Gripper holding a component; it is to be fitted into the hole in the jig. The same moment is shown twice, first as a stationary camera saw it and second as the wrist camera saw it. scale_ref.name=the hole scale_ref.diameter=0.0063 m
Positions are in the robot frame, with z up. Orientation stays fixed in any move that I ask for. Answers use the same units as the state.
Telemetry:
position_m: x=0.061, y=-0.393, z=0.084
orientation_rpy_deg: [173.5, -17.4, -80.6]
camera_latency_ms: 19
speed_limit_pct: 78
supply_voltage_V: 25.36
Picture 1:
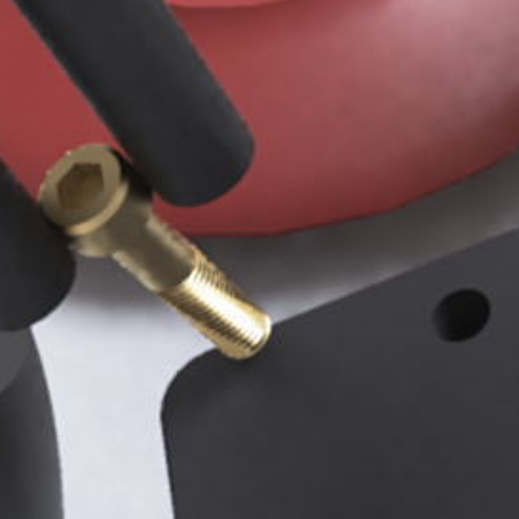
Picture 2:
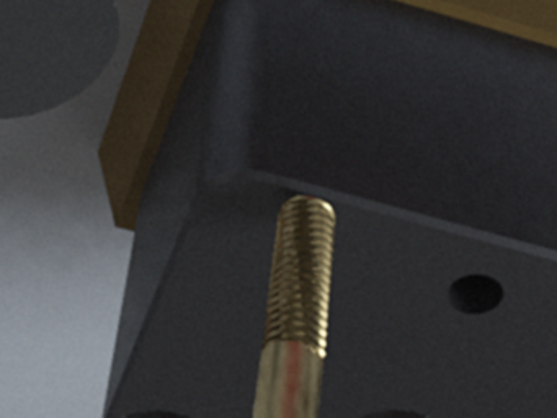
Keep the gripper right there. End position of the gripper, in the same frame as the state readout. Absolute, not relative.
x=0.061, y=-0.393, z=0.084
